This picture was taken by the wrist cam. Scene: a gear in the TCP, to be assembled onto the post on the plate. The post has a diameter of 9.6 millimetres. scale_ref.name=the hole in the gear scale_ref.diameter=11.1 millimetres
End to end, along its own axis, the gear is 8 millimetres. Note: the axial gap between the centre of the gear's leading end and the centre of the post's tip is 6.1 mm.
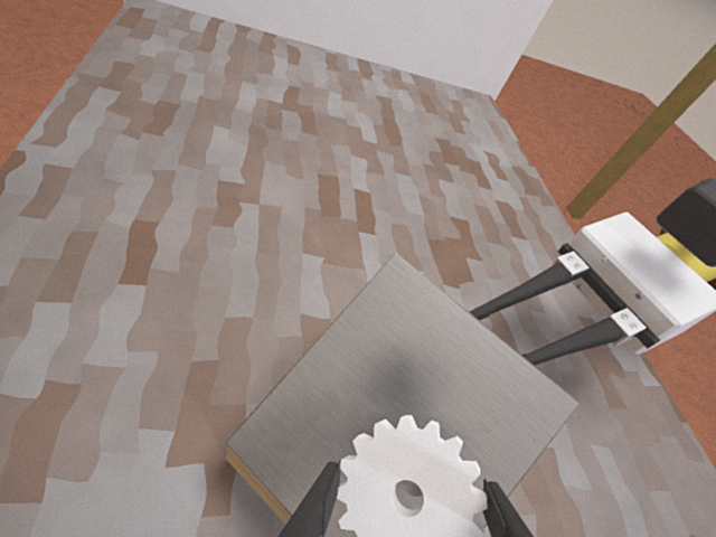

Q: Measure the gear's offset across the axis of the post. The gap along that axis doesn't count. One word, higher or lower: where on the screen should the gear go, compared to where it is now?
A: higher

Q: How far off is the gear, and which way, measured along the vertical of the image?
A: 1.7 mm toward the bottom

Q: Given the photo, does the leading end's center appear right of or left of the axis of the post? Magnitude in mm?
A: Left, 2.1 mm

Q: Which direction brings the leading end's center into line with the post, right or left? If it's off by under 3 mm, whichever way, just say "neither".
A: neither

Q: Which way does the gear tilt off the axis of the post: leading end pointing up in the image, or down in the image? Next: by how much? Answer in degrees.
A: Down, 0.8°

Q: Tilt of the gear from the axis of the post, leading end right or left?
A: Right

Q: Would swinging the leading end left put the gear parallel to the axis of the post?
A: Yes

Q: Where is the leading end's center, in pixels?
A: (411, 491)

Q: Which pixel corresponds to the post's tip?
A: (416, 482)

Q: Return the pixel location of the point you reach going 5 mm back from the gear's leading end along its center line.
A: (408, 495)

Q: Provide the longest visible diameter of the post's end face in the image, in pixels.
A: 29 px

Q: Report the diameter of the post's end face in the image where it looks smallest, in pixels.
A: 26 px

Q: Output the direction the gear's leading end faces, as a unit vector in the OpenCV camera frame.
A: [0.27, 0.25, 0.93]

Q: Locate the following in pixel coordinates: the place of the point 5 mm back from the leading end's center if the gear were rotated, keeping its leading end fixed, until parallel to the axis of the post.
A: (411, 496)

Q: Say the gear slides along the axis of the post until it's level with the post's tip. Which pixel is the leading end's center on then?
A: (410, 487)

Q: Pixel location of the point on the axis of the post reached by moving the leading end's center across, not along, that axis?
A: (416, 486)
